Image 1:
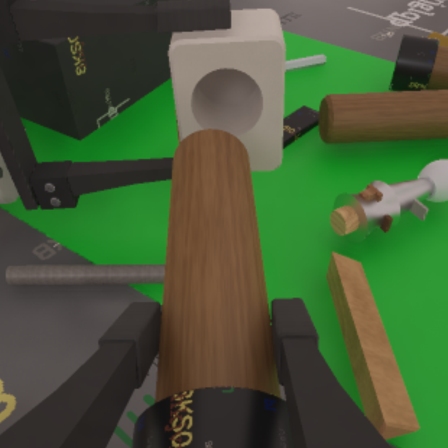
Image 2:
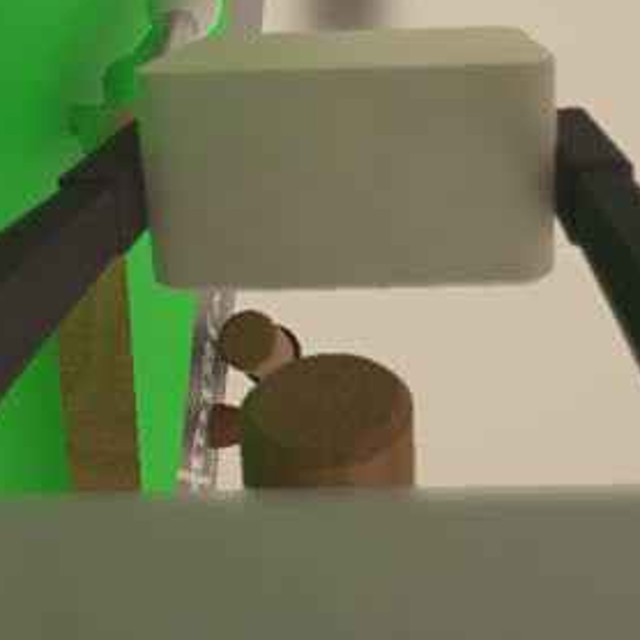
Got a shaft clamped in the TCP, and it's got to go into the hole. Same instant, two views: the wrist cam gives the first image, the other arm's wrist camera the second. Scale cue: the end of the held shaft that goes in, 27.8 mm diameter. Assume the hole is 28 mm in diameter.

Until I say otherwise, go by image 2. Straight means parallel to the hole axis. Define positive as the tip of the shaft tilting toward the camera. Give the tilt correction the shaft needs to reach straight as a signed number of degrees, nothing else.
-2.5
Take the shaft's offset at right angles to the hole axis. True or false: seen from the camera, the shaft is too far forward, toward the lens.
True
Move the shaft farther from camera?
Yes
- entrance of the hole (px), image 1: (227, 104)
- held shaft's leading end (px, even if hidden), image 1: (211, 161)
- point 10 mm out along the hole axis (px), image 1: (227, 117)
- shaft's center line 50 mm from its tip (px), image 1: (214, 253)
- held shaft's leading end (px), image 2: (325, 395)
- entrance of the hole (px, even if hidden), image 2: (383, 235)
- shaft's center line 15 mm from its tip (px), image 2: (330, 477)
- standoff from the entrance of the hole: 24.0 mm
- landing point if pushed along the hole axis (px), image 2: (317, 252)
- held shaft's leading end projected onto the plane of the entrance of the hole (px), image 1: (212, 128)
